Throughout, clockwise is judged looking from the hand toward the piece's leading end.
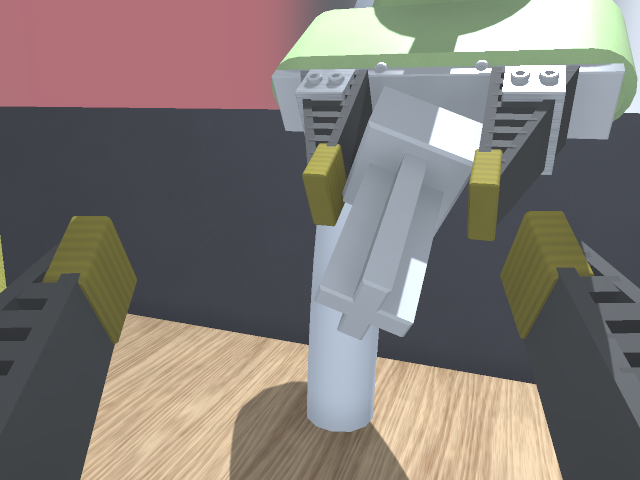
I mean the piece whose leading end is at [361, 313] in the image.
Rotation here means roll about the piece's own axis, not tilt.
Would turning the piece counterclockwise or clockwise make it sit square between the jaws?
Clockwise
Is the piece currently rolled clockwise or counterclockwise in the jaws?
Counterclockwise
